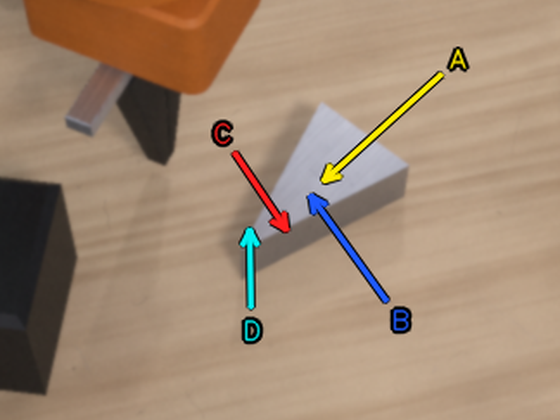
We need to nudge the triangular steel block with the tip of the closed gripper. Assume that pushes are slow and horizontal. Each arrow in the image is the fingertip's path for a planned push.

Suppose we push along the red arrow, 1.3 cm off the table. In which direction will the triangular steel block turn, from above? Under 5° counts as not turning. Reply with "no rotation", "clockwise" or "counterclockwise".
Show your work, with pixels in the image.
The push goes from (235, 153) to (286, 229).
In the image, it goes mostly down.
The center of mass is at (323, 186). Projected to the push's height, it's at (324, 180).
The push's line passes left of the center of mass.
Pushing down, left of the center of mass, turns it counterclockwise.
Answer: counterclockwise
